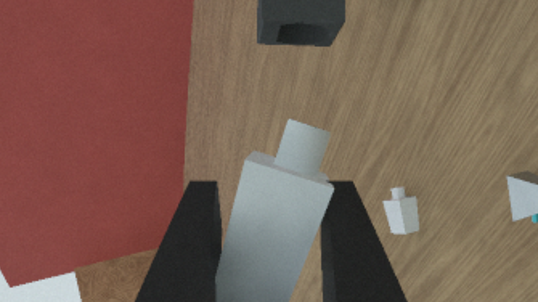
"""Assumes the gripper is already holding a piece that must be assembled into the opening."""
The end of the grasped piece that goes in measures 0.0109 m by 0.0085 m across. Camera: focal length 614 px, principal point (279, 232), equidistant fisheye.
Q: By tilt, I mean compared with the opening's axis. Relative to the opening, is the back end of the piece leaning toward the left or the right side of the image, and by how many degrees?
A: Toward the left side, 18 degrees
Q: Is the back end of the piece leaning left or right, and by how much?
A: Left, 18°
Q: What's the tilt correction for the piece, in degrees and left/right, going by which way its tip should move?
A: 18° left
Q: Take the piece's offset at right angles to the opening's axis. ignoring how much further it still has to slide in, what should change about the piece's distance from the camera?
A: make it closer
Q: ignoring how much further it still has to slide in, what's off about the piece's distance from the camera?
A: it's too far
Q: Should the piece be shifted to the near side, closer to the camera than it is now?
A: Yes
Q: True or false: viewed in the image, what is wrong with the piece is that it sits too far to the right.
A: True
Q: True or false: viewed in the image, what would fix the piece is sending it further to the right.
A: False
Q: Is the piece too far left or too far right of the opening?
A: right
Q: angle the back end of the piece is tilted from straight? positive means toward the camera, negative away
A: -11°
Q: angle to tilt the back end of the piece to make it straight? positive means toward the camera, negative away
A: +11°
